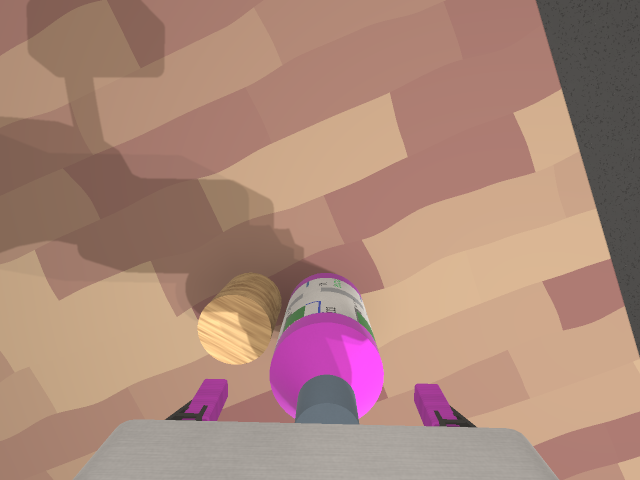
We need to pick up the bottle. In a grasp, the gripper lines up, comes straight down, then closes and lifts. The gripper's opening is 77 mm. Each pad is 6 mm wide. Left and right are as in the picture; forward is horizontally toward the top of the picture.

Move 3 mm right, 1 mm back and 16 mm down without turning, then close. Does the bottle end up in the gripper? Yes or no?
No

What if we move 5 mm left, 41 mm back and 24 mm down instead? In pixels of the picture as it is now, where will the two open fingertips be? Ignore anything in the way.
(235, 435) and (388, 439)

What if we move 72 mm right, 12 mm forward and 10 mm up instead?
(408, 377) and (613, 381)

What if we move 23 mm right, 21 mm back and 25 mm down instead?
(289, 398) and (445, 402)

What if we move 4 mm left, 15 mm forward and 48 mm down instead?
(243, 310) and (385, 313)
